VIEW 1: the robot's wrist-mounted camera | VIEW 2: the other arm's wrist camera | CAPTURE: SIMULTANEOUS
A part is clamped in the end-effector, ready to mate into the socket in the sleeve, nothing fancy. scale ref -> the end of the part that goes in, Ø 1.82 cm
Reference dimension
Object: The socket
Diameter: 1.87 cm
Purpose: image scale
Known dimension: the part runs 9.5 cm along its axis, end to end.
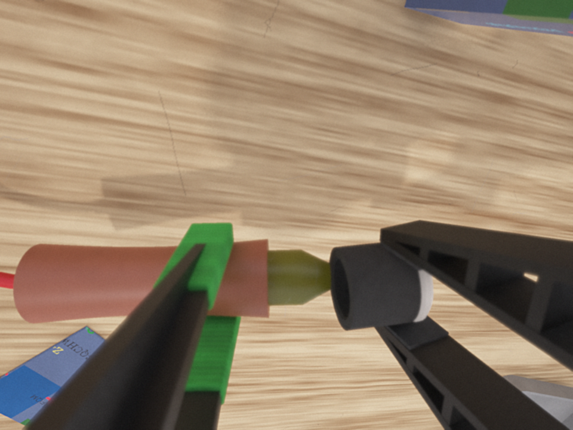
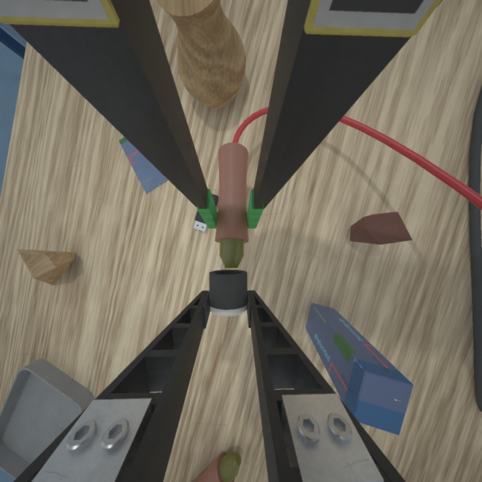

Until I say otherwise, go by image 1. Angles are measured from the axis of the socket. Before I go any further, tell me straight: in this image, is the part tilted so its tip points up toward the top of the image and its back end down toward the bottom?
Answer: No

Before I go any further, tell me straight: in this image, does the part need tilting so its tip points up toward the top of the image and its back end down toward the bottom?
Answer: Yes

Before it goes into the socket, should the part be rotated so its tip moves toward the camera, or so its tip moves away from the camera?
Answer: It should be rotated so its tip moves away from the camera.

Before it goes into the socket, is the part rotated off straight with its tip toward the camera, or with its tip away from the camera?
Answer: It's rotated with its tip toward the camera.

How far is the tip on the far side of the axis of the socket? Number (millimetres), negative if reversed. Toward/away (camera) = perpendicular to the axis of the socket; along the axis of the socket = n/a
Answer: 2.7

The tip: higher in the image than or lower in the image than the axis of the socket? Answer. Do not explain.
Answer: higher

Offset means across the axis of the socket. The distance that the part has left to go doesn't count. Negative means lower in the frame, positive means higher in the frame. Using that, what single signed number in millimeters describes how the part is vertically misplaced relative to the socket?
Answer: +4.1 mm
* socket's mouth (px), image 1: [339, 288]
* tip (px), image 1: [329, 276]
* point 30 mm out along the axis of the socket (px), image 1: [246, 298]
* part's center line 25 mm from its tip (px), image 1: [253, 278]
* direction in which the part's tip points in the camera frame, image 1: [1.00, -0.02, 0.01]
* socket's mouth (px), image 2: [228, 272]
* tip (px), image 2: [231, 268]
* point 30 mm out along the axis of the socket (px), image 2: [228, 229]
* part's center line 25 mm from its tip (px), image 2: [232, 234]
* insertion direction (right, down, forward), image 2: [0.00, 1.00, -0.04]
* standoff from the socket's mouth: 2.4 mm
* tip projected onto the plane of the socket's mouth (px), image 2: [231, 271]
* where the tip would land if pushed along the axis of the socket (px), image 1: [336, 275]

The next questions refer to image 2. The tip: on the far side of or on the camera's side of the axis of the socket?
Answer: far side

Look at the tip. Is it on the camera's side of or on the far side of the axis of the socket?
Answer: far side
